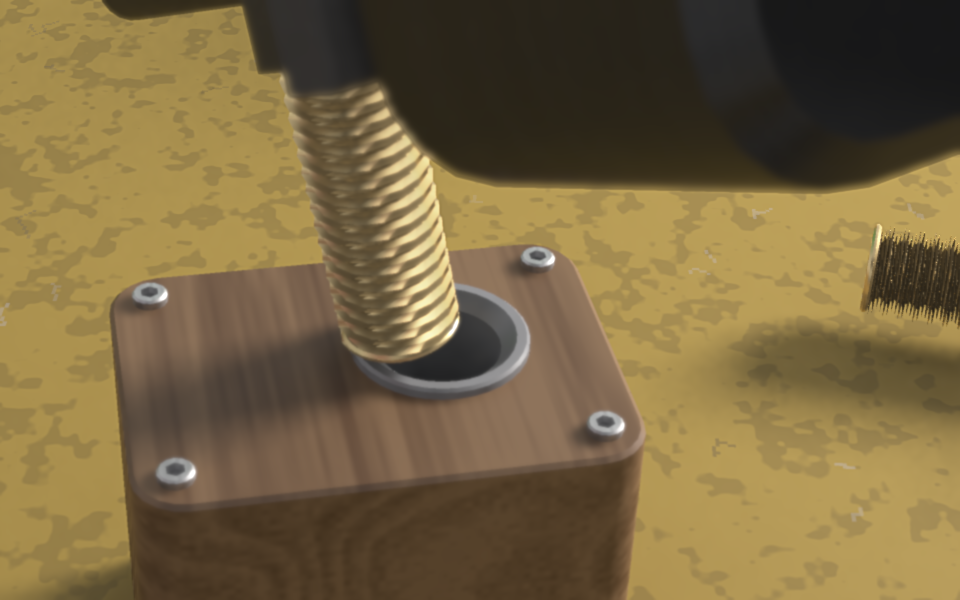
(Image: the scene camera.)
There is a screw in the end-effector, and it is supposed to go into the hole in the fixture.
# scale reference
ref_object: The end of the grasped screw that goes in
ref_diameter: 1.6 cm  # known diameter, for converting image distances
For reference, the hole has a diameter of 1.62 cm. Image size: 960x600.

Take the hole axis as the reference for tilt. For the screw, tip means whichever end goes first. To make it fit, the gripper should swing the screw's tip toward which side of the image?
Left
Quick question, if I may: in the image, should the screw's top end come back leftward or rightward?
It should come back 11° rightward.
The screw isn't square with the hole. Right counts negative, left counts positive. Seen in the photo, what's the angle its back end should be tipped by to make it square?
-11°
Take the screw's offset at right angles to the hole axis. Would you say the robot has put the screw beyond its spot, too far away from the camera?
No
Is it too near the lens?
Yes
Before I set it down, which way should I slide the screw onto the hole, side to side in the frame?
Right
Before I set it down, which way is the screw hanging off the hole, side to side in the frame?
Left
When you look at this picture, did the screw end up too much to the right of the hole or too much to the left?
left
